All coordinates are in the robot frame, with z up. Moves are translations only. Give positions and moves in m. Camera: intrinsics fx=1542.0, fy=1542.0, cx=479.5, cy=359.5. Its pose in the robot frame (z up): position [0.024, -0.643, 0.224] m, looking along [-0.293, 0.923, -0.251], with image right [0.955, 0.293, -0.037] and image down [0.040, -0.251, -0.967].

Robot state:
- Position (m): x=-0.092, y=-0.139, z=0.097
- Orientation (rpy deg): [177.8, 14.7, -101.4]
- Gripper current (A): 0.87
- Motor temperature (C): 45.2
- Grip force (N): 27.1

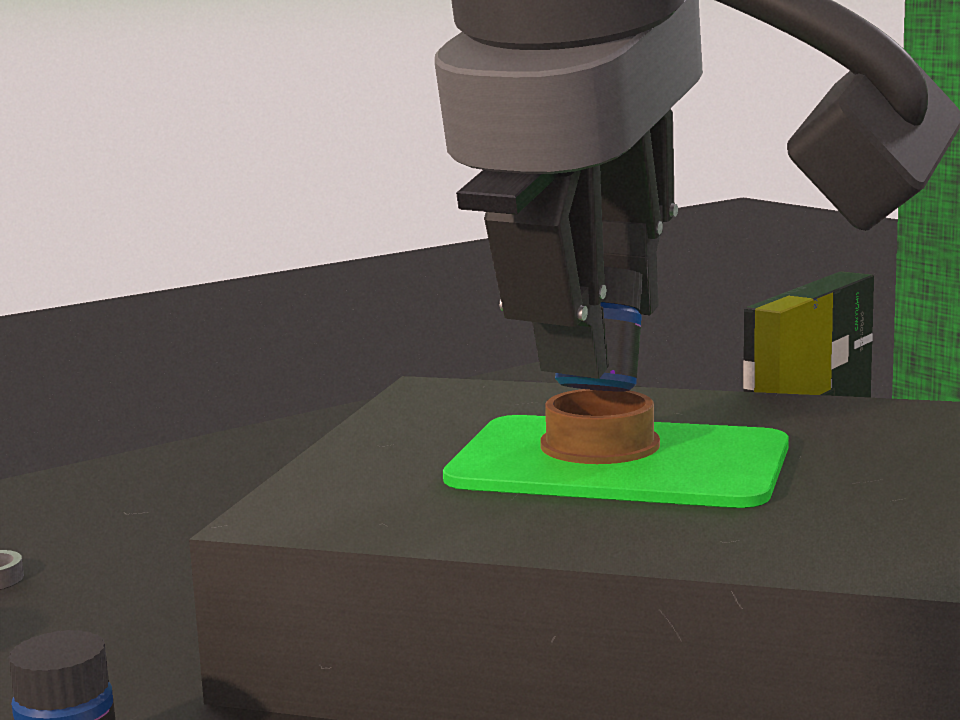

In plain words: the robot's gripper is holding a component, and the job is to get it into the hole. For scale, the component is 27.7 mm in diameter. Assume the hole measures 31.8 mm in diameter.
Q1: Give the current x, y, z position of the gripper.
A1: x=-0.092, y=-0.139, z=0.097
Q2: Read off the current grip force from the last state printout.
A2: 27.1 N
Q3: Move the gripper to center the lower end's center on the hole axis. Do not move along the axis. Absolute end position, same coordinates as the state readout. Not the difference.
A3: x=-0.091, y=-0.136, z=0.097
